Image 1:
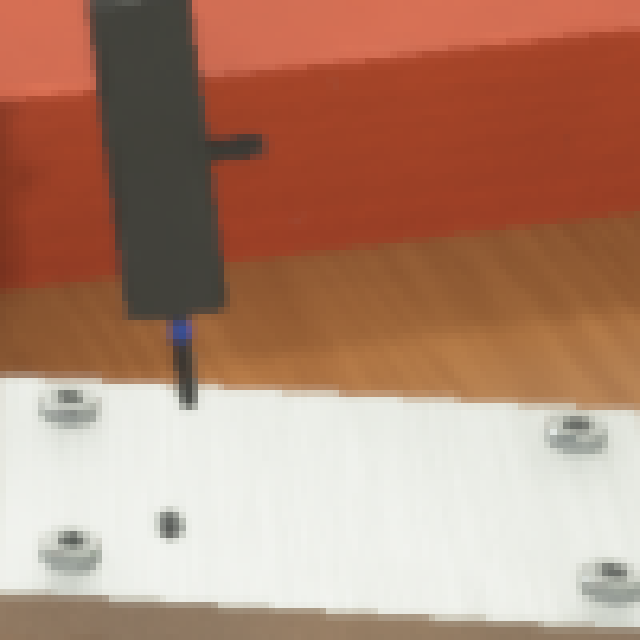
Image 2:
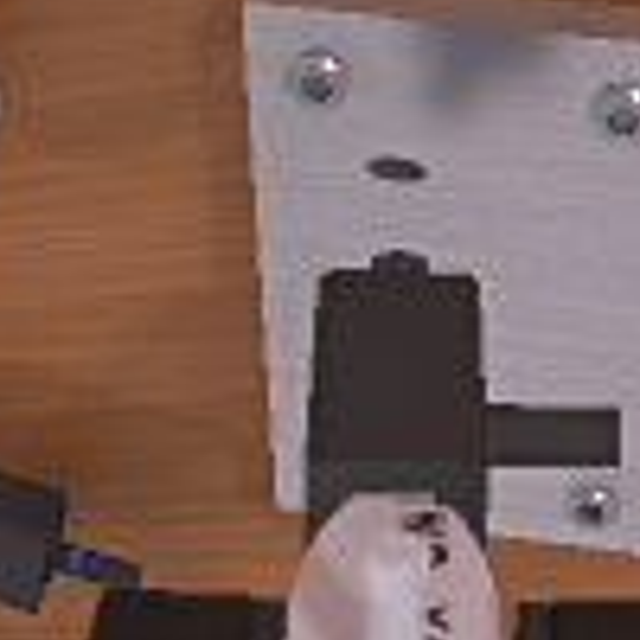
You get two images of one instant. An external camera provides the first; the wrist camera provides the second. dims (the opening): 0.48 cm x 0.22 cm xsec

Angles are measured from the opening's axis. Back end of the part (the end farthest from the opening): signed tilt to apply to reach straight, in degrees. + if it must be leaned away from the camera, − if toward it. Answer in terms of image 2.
12°

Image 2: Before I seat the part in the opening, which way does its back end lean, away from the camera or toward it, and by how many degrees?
Toward the camera, by 12 degrees.

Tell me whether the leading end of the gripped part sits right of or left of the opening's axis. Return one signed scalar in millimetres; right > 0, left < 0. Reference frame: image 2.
2.1

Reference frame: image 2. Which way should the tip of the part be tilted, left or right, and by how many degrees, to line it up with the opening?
Right, 7 degrees

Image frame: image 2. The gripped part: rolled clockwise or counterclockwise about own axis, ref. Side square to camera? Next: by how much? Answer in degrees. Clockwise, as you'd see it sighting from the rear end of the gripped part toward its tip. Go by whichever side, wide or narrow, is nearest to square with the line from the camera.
Unclear from this view: somewhere between 16° clockwise and 17° counterclockwise. A closer look or another angle would help.
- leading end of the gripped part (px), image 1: (189, 402)
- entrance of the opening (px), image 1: (169, 524)
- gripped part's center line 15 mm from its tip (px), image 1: (165, 212)
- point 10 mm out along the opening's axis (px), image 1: (178, 408)
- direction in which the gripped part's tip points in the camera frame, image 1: [0.15, 0.97, 0.20]
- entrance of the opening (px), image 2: (396, 169)
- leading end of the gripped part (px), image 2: (399, 260)
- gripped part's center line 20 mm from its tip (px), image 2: (397, 405)
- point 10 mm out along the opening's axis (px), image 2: (371, 251)
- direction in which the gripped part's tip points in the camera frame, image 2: [-0.01, -0.63, 0.77]
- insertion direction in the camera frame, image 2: [0.17, -0.75, 0.64]
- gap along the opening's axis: 9.5 mm
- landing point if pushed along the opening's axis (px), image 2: (421, 182)
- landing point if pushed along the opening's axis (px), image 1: (181, 512)
